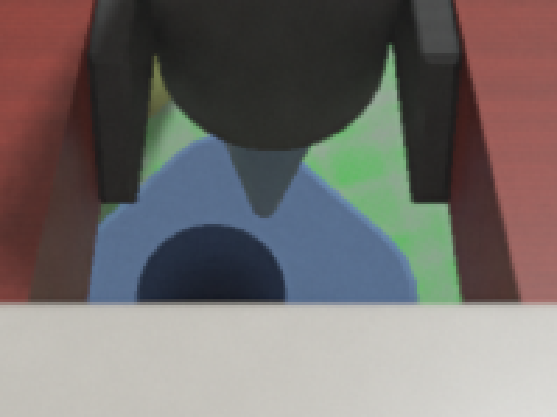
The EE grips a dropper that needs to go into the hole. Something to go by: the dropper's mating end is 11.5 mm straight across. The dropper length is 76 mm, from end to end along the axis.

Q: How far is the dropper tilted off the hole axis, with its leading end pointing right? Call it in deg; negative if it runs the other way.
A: -1
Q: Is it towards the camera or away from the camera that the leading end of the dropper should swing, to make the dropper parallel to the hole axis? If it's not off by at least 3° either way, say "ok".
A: ok
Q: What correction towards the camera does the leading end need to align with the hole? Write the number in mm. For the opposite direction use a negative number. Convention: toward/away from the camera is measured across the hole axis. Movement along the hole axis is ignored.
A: 0.4
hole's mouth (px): (211, 294)
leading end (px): (264, 206)
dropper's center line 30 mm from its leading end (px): (271, 55)
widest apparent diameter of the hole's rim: 151 px
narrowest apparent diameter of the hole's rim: 144 px
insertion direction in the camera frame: [-0.01, 0.49, 0.87]
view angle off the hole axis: 18°
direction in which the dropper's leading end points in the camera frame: [-0.02, 0.48, 0.88]
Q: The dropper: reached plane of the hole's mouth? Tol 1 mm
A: no
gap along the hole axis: 23.4 mm
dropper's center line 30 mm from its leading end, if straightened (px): (267, 51)
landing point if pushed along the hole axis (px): (262, 289)
